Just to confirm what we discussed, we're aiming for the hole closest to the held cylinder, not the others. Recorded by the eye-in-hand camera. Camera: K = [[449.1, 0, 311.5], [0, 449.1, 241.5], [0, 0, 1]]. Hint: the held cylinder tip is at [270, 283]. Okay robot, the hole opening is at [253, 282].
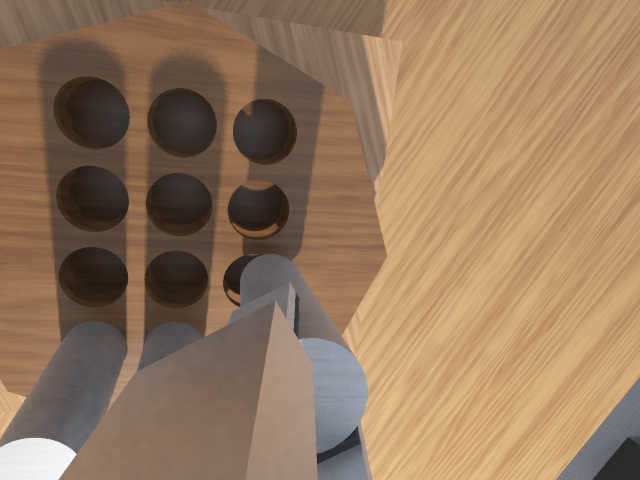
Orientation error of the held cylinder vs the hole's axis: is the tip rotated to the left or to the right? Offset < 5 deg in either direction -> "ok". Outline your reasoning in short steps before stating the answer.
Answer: Tip at [270, 283]
10 mm back along its center line: [272, 288]
If it were straight, that would be at [273, 291]
The difference has a component of 0.4 px to the left
At about 2.17 px/mm, that's 0.4 / 2.17 = 0.2 mm
Its back end leans asin(0.2 / 10) = 1° that way, so its tip points to the right
So: ok
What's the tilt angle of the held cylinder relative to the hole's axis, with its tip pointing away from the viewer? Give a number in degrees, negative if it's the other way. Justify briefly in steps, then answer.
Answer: If it were straight, the held cylinder would be seen about 22° from end-on
It's seen about 14° from end-on
Its back end leans 22 - 14 = 8° toward the viewer, so its tip points away from the viewer
So: 8
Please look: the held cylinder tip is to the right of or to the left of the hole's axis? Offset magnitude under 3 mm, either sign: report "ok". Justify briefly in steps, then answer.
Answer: Tip at [270, 283], hole at [253, 282]
Gap along the axis ≈ 11.6 mm
Pushed straight in, it lands at [267, 275]
Its miss has a component of 15.8 px to the right
Scale that way ≈ 1.99 px/mm
Offset = 15.8 / 1.99 = 7.9 mm
So: Right
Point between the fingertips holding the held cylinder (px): [296, 354]
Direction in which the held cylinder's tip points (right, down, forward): [-0.17, -0.14, 0.98]
